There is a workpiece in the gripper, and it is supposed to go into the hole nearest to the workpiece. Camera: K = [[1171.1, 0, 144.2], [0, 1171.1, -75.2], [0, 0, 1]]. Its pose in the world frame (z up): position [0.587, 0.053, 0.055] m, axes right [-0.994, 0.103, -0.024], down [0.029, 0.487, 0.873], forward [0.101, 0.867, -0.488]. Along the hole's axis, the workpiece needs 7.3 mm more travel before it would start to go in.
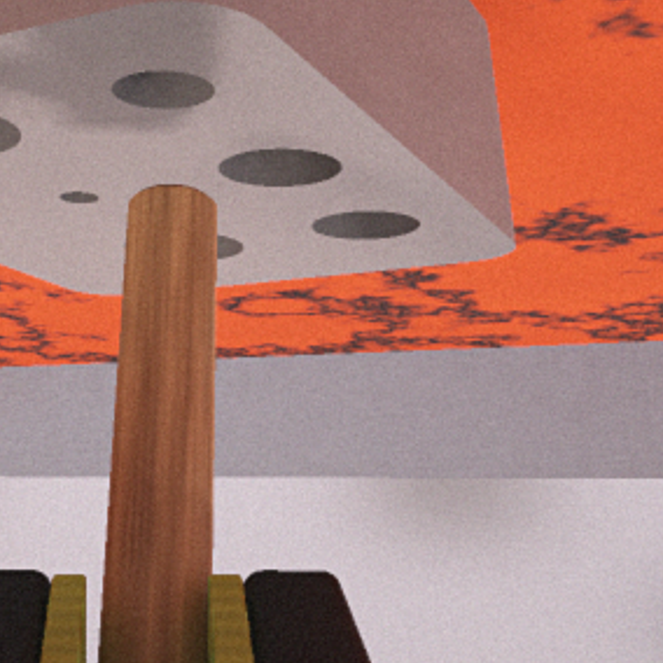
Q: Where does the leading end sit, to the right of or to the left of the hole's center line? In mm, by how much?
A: right, 0.8 mm

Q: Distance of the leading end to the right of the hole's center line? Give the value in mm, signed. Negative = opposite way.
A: +0.8

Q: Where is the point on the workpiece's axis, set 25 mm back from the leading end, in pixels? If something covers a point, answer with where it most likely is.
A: [156, 604]

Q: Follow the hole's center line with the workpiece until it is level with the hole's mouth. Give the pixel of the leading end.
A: [174, 105]

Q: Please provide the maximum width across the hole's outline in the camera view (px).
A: 103 px

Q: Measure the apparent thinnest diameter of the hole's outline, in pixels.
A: 38 px

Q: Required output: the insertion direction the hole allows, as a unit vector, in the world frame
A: [0.00, 0.00, -1.00]

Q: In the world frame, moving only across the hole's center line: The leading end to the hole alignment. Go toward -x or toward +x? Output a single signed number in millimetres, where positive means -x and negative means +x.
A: -0.5

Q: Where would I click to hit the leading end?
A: [173, 202]

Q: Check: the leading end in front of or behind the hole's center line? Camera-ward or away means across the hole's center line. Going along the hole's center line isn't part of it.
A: behind

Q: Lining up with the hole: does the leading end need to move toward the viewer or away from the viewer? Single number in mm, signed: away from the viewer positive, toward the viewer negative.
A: -2.9

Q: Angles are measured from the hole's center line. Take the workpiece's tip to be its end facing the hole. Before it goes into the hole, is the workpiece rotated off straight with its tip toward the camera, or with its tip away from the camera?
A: It's rotated with its tip away from the camera.

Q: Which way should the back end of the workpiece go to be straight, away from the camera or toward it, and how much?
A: Away from the camera, 11 degrees.

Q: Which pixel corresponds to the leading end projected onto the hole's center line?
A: [161, 190]

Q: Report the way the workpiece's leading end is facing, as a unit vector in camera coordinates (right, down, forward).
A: [0.05, -0.76, 0.65]

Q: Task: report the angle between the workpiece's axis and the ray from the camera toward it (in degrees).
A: 63°

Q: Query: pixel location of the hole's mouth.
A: [163, 90]

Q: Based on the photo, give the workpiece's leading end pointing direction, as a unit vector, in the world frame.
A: [-0.01, 0.20, -0.98]

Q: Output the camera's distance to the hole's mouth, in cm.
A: 8.5 cm

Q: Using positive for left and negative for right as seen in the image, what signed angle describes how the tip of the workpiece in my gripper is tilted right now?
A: -2°
